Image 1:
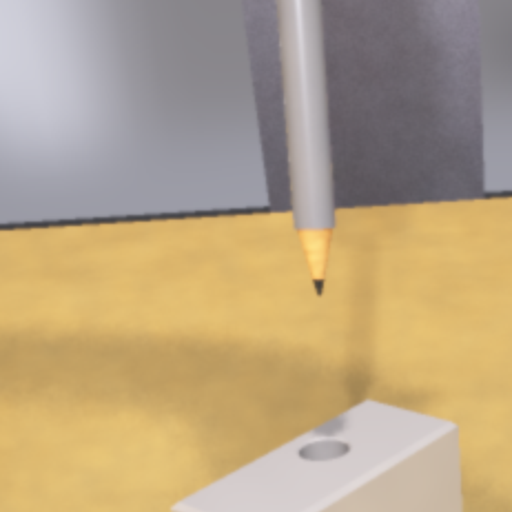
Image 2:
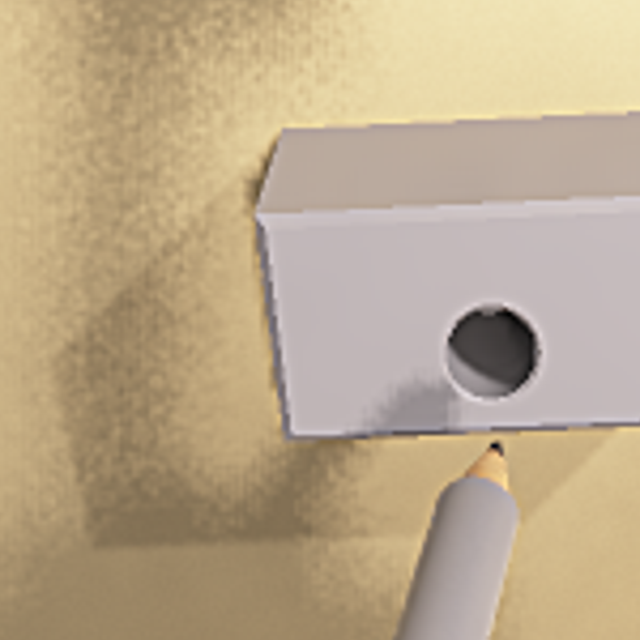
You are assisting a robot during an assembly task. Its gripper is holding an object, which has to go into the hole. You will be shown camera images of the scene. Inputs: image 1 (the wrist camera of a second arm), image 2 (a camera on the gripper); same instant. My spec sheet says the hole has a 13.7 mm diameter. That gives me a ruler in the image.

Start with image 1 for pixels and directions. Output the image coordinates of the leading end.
(319, 295)
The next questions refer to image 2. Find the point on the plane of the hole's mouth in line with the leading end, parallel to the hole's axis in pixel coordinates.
(492, 318)
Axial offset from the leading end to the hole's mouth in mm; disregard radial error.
43 mm
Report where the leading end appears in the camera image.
(497, 444)
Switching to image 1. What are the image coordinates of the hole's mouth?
(323, 448)
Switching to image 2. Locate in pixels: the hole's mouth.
(491, 355)
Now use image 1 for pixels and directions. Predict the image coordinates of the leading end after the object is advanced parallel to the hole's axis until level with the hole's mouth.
(338, 453)
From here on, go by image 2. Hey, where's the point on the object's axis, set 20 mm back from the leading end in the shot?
(471, 534)
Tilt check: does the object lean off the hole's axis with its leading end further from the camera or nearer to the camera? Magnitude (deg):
Nearer, 6°
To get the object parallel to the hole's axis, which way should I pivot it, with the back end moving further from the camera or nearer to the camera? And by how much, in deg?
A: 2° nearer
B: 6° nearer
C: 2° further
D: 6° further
B
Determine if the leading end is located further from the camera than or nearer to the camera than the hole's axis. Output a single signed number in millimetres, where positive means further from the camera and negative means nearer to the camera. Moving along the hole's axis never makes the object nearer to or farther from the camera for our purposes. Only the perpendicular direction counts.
-6
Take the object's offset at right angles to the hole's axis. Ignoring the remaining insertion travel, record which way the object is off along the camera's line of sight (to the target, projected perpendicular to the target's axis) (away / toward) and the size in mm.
Toward, 6 mm
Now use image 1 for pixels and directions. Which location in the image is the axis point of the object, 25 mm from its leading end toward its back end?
(312, 187)
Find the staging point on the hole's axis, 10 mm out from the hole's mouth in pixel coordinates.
(319, 414)
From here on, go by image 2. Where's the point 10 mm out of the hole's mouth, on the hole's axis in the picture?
(492, 382)
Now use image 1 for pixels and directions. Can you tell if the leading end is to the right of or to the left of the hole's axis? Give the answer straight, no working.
Right
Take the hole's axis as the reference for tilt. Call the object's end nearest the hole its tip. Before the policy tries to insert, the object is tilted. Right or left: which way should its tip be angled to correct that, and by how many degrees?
Right, 3 degrees
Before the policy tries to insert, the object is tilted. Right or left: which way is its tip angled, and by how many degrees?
Left, 3 degrees
